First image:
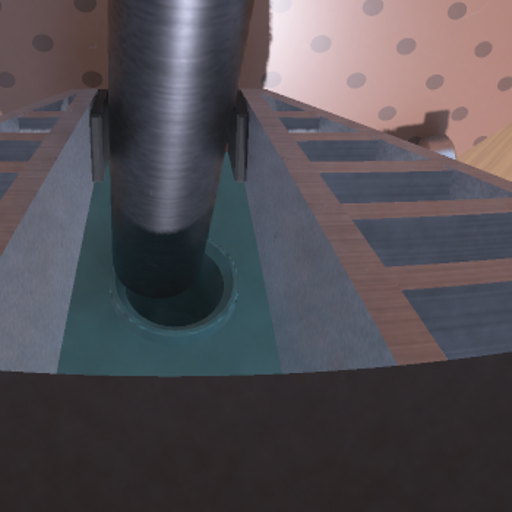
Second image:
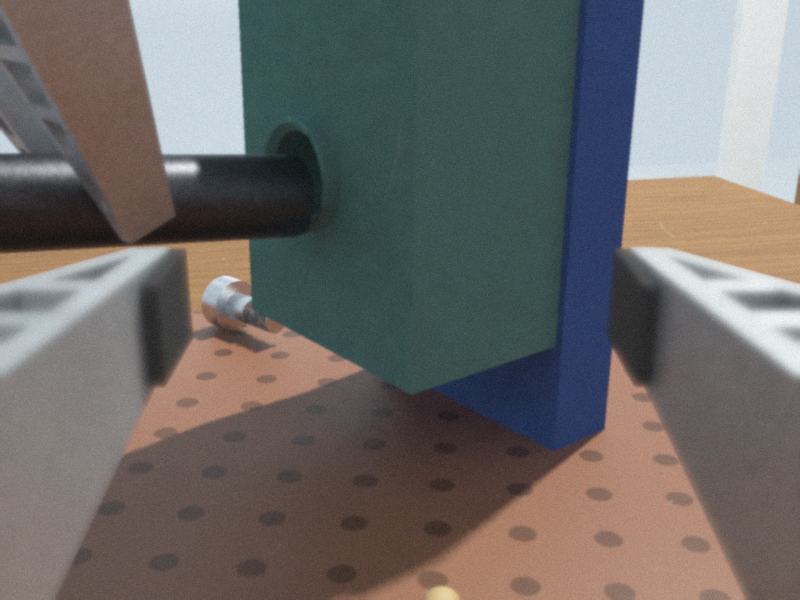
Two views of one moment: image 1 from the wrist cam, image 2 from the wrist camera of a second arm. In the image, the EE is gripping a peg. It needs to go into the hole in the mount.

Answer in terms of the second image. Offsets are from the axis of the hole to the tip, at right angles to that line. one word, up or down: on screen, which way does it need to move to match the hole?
up

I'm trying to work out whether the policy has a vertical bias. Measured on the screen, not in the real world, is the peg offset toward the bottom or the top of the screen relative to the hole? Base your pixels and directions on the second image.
Bottom

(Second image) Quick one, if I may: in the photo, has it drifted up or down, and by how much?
Down, 5 mm

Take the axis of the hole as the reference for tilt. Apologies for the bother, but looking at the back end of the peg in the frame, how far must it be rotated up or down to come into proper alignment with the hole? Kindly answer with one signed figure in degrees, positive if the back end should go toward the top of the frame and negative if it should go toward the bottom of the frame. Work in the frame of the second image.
-6°

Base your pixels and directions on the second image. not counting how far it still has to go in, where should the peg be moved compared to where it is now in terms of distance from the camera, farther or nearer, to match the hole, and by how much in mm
farther, 3 mm

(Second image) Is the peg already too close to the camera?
Yes
